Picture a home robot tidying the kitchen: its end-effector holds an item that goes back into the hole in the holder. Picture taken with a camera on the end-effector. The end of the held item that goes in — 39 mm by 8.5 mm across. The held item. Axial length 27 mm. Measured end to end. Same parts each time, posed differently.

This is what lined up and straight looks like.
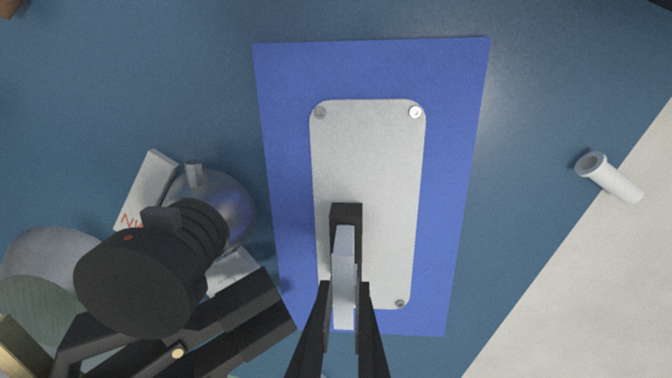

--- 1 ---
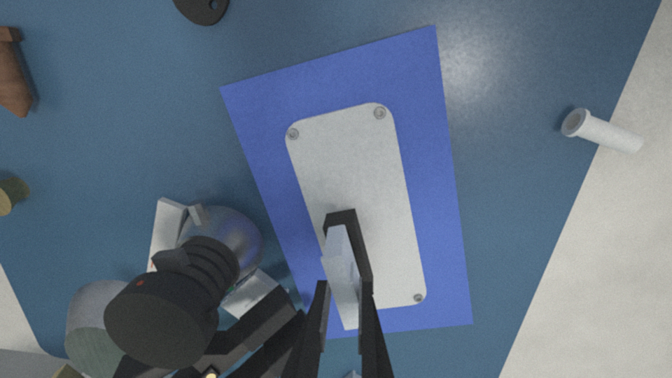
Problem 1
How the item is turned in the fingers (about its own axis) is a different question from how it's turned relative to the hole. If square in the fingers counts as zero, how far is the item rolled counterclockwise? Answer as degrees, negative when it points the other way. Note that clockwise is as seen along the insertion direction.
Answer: +14
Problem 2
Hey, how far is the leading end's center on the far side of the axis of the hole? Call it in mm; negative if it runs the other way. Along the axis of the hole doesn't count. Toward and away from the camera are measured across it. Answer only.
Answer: -6
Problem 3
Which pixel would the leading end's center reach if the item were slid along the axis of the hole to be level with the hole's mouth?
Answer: (346,252)

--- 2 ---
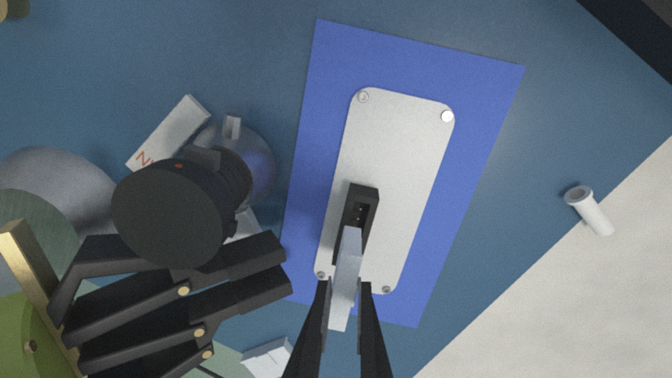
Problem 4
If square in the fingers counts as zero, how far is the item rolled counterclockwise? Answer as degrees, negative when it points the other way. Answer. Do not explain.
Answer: -11
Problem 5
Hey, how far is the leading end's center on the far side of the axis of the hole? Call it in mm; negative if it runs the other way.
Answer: +6
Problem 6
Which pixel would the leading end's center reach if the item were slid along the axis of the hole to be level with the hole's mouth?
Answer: (346,242)

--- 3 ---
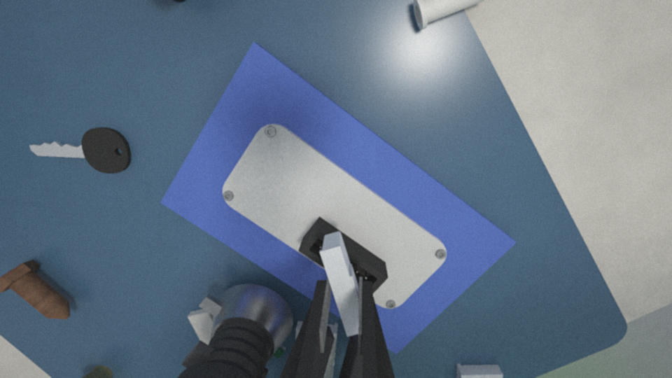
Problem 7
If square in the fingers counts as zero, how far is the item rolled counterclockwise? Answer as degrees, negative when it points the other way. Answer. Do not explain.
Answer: +17
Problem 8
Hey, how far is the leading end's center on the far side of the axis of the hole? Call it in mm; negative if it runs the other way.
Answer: 0
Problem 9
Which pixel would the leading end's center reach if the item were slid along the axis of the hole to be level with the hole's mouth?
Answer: (343,264)
